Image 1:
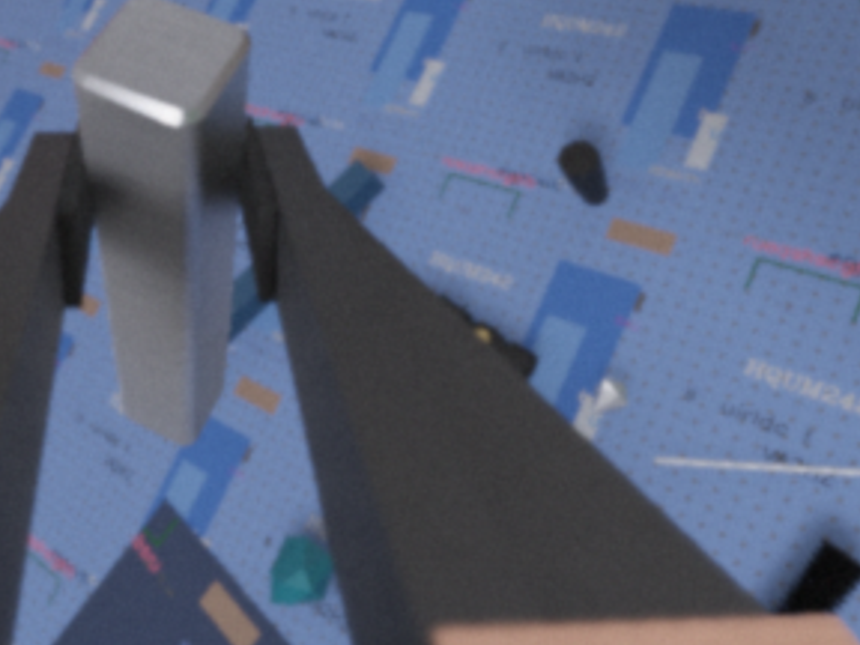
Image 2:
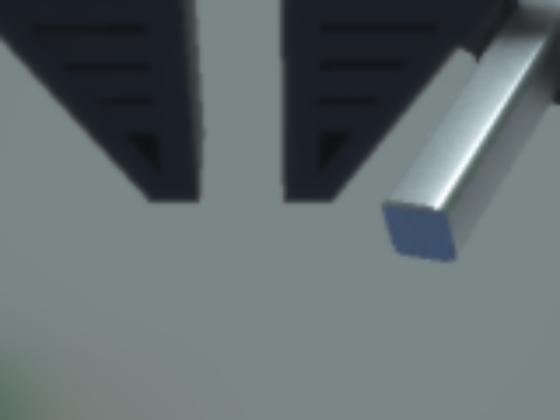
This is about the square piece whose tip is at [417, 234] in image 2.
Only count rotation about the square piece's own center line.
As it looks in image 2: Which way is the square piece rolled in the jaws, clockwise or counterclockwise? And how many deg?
counterclockwise, 30.1 degrees

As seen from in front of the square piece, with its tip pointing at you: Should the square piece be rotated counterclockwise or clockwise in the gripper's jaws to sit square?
clockwise

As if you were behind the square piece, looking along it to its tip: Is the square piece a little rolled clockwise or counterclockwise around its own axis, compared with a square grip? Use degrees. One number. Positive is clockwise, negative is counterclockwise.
+30.1
